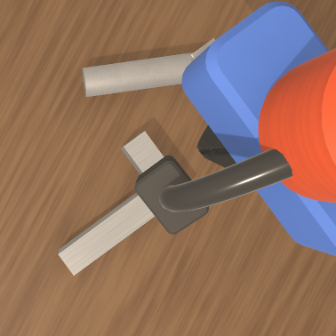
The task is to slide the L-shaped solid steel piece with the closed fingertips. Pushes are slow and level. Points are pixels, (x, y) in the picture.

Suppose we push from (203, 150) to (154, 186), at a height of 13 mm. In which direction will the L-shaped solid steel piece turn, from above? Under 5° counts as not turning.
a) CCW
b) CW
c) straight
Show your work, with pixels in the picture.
In the picture, it goes mostly left.
The center of mass is at (128, 205).
The push's line passes through the center of mass.
Pushing left, through the center of mass, slides it with almost no turn.
Answer: c
